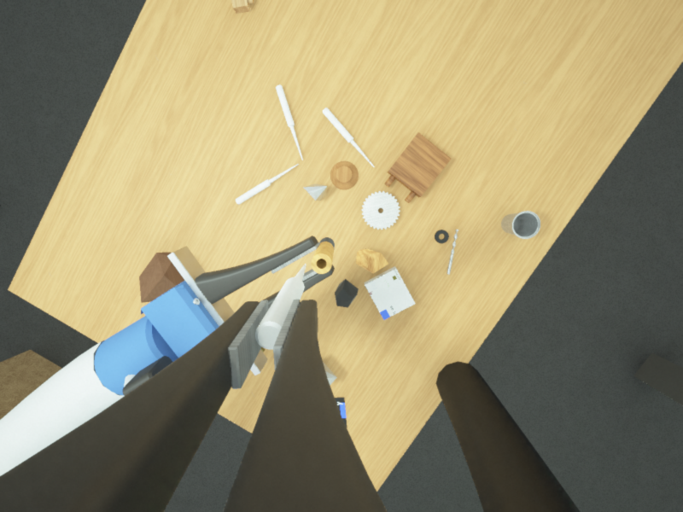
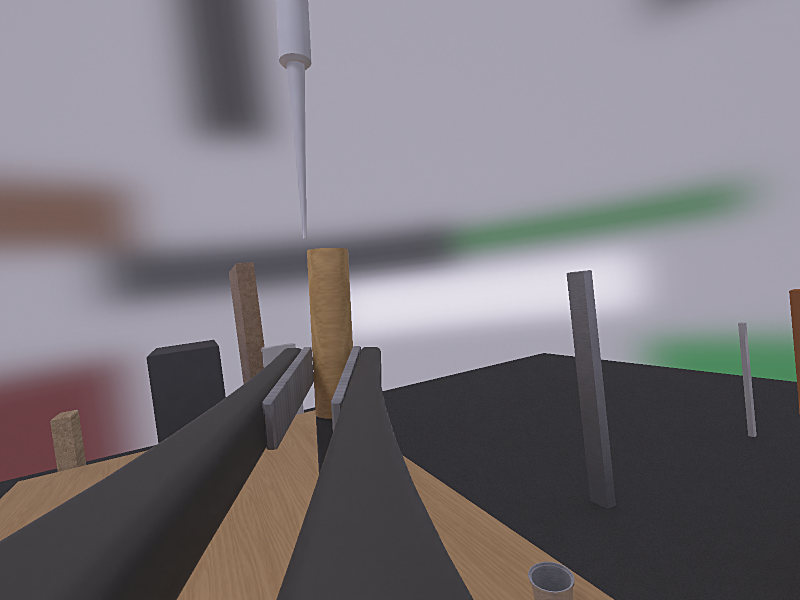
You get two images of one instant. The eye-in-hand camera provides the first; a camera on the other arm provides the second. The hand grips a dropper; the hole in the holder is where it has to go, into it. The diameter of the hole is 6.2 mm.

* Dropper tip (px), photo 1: [305, 264]
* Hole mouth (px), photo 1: [321, 263]
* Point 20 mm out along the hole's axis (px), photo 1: [319, 271]
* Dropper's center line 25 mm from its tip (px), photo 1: [300, 274]
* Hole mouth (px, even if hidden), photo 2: [327, 250]
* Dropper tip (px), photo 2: [304, 238]
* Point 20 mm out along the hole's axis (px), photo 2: [324, 183]
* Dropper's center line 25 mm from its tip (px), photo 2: [300, 149]
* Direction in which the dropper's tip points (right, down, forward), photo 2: [0.05, 1.00, 0.03]
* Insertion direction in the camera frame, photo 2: [0.05, 1.00, 0.03]
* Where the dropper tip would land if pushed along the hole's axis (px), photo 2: [305, 248]
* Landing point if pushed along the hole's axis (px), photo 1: [306, 263]

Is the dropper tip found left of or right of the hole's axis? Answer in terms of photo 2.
Left

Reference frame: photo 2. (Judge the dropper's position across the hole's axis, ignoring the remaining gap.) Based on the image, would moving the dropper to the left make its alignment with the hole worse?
Yes

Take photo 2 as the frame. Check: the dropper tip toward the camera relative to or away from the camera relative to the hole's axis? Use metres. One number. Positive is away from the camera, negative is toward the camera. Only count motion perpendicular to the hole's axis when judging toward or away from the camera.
-0.0065

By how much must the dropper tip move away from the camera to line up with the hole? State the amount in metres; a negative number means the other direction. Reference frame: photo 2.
0.0065
